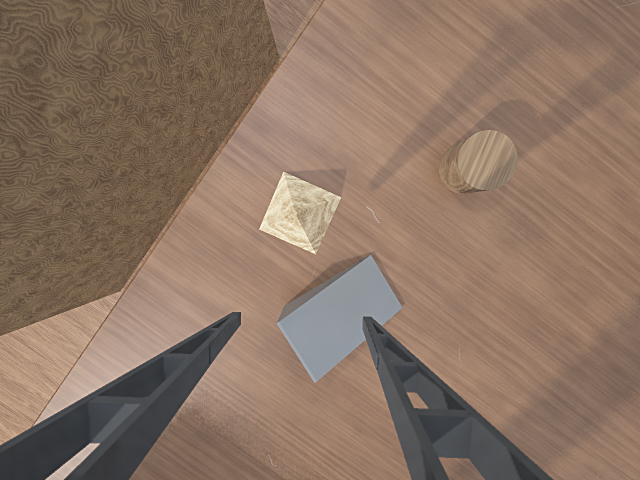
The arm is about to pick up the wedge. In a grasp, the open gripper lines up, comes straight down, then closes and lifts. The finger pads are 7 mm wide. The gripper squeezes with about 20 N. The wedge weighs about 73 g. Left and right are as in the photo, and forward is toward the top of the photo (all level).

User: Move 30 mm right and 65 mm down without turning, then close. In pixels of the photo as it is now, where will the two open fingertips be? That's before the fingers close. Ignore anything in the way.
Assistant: (305, 287) and (390, 290)

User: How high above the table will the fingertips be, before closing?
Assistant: 15 mm

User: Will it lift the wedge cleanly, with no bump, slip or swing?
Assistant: No

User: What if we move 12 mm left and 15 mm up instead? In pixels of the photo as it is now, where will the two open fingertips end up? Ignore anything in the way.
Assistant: (206, 329) and (340, 334)

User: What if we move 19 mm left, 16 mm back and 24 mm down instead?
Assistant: (222, 328) and (325, 332)
